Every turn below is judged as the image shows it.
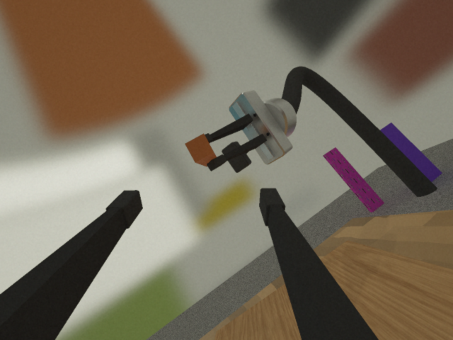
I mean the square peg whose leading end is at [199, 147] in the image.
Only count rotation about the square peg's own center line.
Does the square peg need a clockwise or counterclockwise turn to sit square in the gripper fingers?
counterclockwise
